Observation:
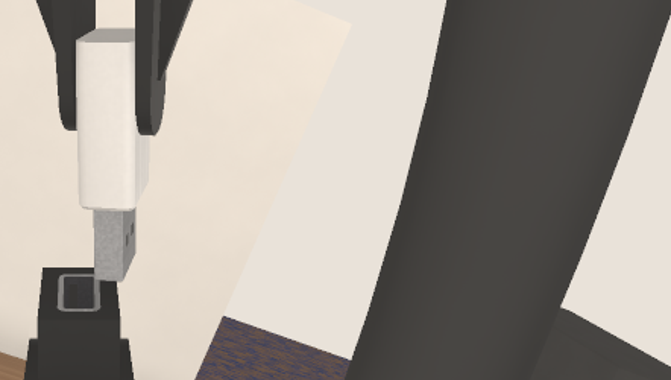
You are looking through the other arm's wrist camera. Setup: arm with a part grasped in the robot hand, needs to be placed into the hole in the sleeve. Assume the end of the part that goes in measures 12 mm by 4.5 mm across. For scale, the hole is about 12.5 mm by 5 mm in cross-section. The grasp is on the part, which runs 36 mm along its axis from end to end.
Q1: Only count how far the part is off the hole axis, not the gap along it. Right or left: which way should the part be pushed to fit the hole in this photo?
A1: It should be pushed to the left.
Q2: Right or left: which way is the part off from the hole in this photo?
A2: It's off to the right.
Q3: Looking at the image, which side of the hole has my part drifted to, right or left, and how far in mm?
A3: Right, 5.9 mm
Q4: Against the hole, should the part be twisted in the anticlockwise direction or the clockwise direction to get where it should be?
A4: anticlockwise
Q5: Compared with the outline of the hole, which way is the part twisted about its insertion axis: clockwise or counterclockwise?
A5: It's twisted clockwise.
